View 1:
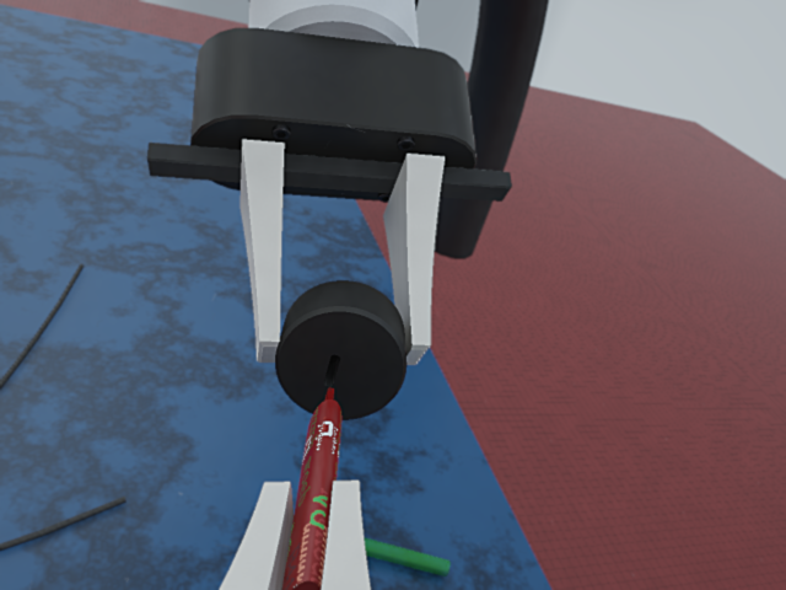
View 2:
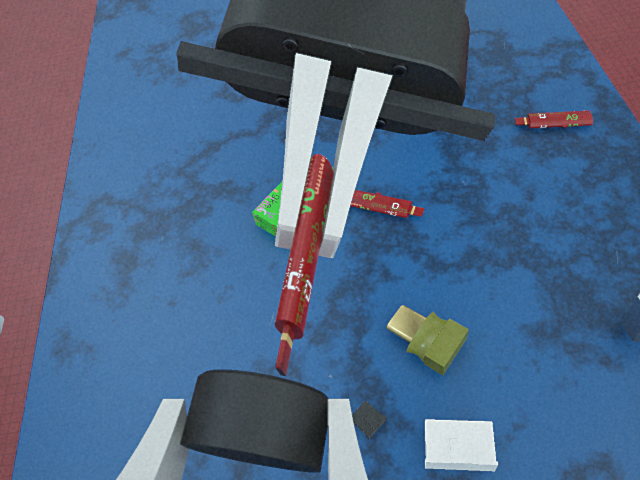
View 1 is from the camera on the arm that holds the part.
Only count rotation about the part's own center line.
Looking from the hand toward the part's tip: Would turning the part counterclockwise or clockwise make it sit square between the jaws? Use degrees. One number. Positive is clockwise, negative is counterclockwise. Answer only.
-15.2
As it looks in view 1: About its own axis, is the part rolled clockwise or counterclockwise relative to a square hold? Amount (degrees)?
15.2° clockwise
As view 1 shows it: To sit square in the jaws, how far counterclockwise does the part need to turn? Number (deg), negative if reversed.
15.2
